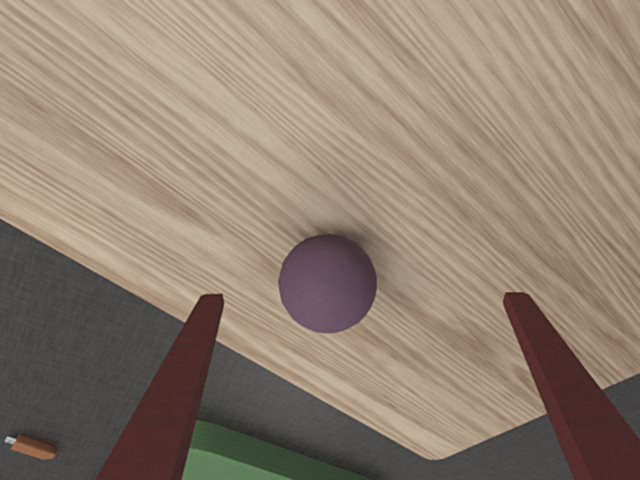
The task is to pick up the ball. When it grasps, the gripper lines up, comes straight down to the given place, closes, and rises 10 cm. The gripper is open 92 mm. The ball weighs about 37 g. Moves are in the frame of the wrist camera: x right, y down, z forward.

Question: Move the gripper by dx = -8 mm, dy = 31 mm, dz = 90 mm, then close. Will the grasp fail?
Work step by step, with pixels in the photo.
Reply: Open fingertips: (244, 334) and (419, 334)
Their height above the table: 31 mm
Way in: clear.
Between the pads: nothing. They close 4 mm to the side of it.
Answer: Yes.
